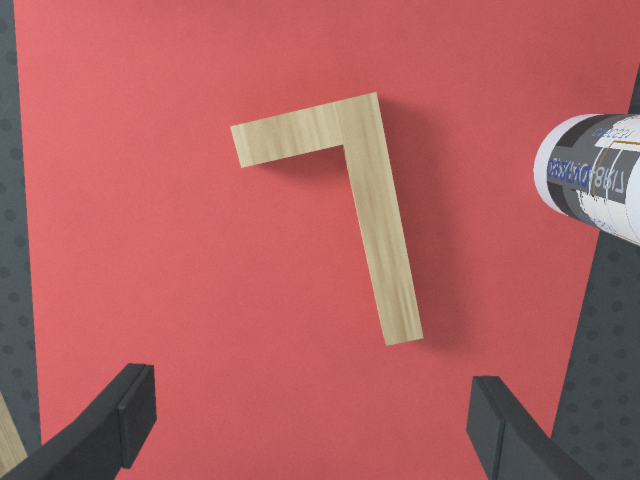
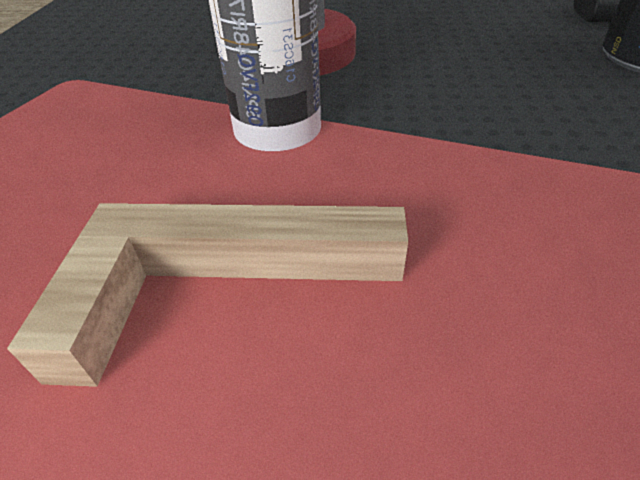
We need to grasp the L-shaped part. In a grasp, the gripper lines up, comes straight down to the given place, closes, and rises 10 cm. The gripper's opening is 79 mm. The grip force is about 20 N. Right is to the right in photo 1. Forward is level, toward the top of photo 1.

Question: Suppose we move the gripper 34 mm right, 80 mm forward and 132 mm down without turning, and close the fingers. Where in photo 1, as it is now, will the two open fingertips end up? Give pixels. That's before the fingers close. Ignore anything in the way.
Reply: [305, 87] and [472, 93]

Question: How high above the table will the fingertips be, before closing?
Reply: 13 mm

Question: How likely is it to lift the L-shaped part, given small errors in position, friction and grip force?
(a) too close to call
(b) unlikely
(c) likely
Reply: b
